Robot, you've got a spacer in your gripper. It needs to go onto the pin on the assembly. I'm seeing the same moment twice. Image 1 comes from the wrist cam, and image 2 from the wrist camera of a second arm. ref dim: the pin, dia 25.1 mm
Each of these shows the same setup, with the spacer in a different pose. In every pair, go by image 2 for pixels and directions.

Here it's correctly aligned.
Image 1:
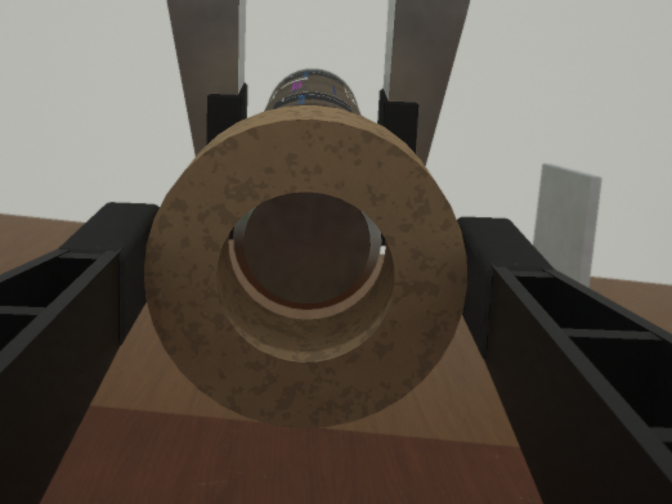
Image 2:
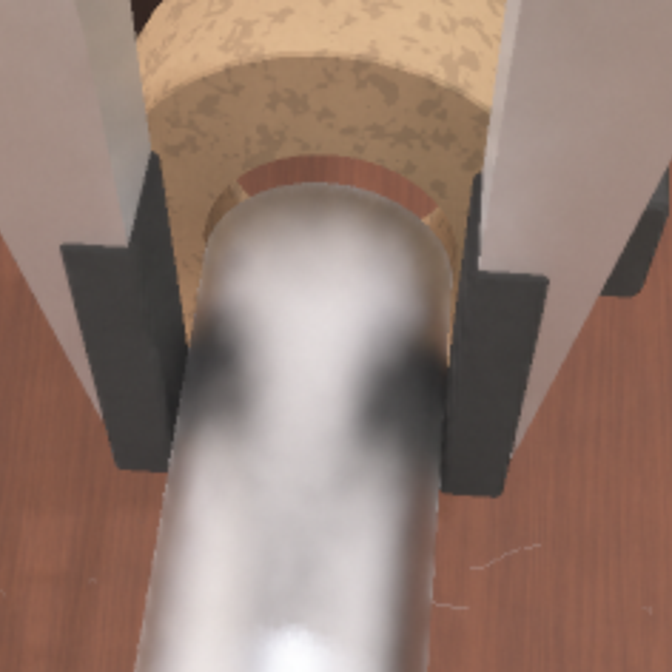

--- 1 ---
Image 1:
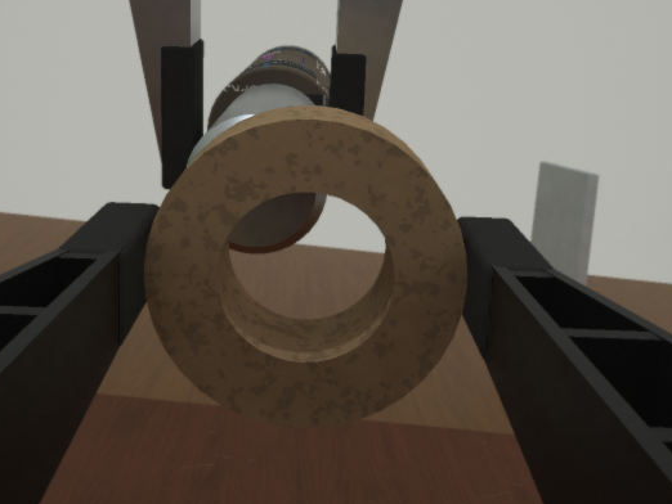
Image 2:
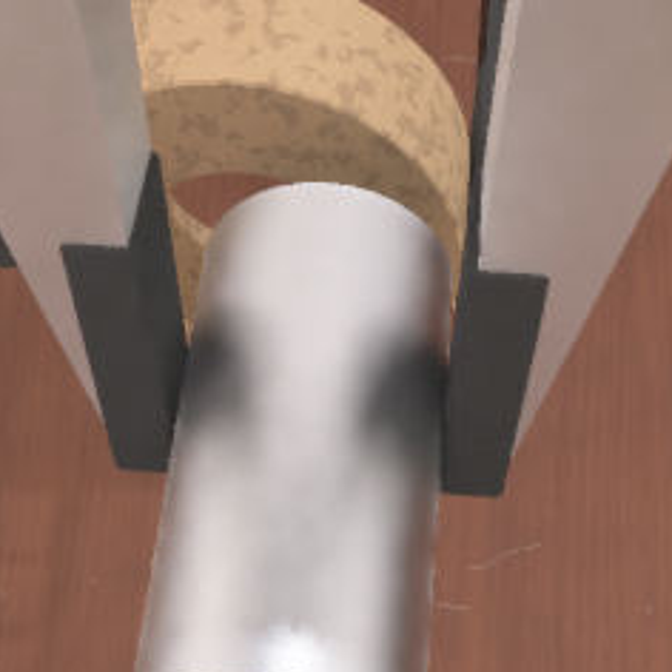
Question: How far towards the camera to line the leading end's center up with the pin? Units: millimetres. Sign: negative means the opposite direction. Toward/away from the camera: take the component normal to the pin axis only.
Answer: 9
